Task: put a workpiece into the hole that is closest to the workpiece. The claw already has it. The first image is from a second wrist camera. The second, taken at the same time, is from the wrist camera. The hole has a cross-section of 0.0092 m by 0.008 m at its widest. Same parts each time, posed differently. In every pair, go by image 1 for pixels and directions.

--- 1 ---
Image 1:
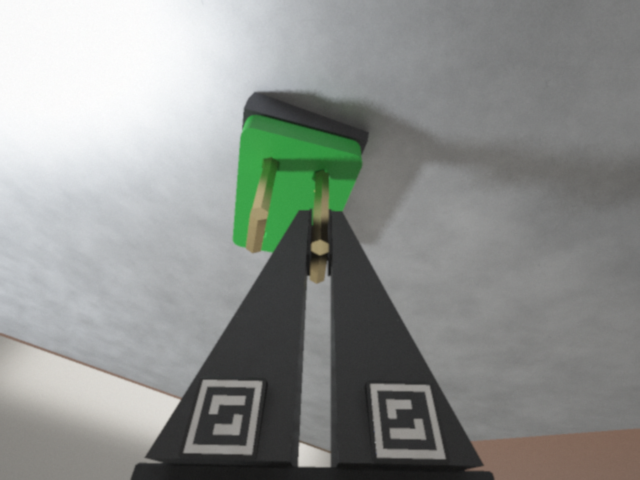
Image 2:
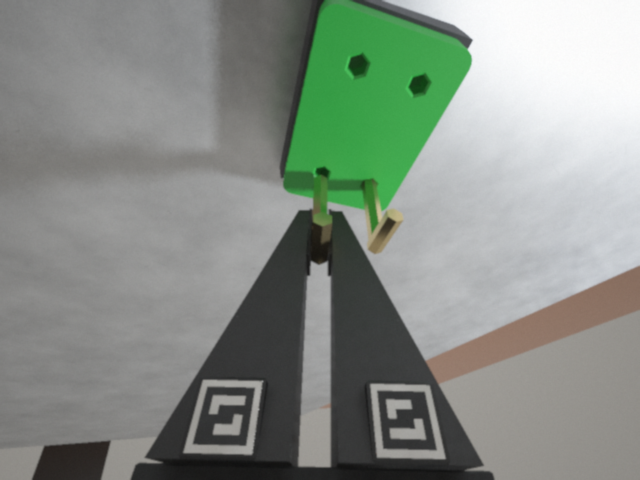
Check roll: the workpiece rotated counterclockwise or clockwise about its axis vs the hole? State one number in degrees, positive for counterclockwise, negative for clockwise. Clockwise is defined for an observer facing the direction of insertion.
+11

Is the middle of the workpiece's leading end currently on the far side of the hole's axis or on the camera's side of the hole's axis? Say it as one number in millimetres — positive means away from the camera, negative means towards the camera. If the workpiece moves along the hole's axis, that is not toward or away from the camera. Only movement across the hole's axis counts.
-2.7

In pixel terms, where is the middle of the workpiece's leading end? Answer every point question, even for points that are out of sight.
(322, 175)

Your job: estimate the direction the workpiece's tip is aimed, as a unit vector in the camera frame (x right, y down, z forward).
[0.03, -0.77, 0.64]

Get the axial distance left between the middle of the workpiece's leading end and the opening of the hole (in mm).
2.6 mm

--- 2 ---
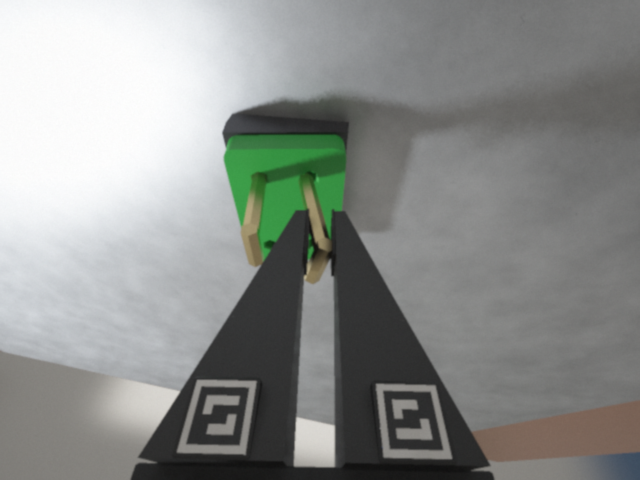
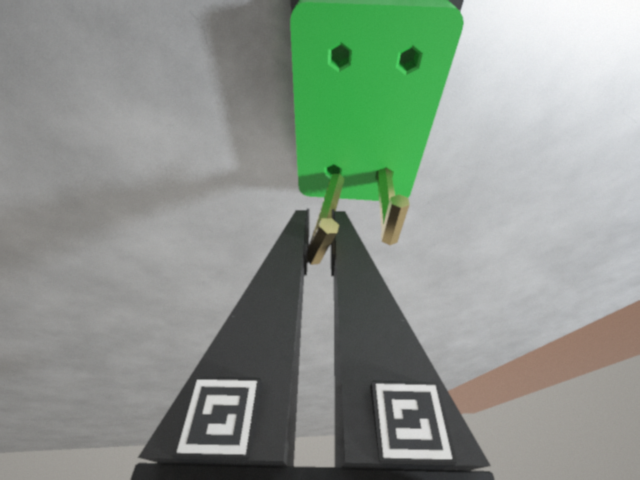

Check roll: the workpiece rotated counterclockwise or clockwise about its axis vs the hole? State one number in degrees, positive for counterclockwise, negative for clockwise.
-17

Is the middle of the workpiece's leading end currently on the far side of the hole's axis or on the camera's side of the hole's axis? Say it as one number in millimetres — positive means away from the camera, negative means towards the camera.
-2.1

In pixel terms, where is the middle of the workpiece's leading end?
(305, 178)

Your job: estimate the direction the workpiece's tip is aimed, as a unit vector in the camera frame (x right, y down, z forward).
[-0.18, -0.72, 0.67]

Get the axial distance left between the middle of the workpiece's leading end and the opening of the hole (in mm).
3.2 mm

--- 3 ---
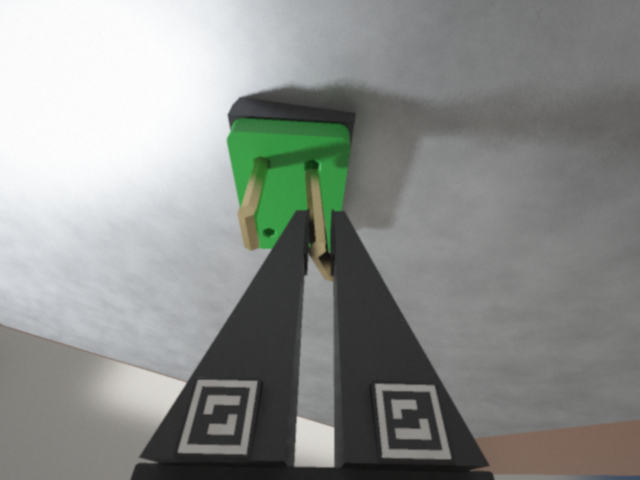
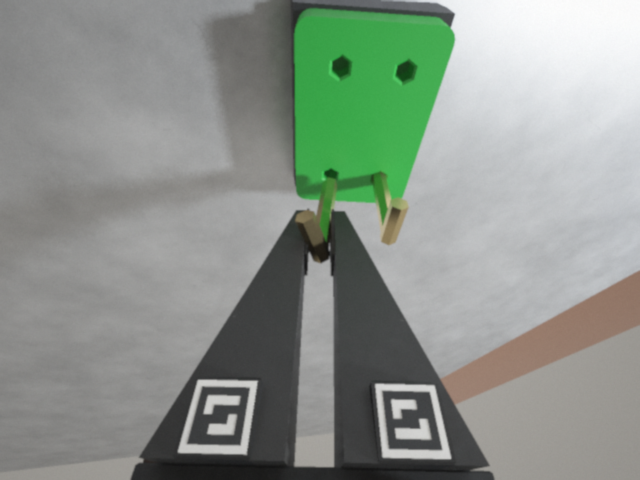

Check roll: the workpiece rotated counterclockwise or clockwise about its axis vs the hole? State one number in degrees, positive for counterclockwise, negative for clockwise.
+21

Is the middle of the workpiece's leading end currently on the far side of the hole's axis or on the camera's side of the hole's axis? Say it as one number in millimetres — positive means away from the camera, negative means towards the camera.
-0.2

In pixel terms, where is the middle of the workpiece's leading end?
(312, 173)

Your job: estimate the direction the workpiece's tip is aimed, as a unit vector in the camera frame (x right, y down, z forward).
[-0.08, -0.79, 0.60]

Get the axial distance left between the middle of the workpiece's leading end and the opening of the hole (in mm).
6.9 mm
